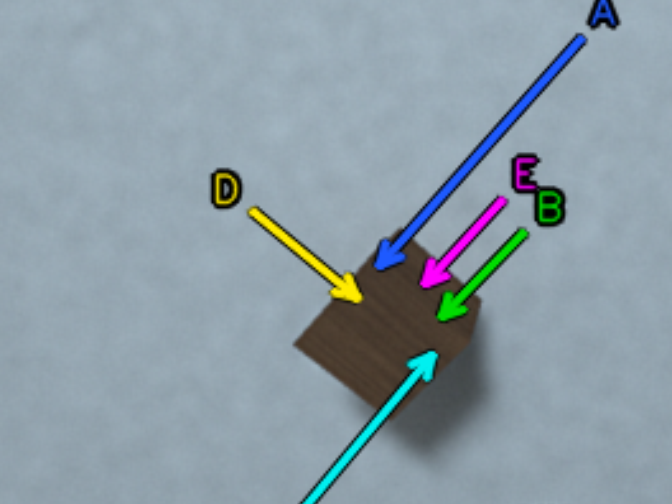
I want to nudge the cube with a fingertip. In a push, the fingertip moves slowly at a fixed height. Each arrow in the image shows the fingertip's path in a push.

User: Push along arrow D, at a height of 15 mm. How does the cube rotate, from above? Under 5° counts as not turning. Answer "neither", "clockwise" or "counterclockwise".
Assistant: neither
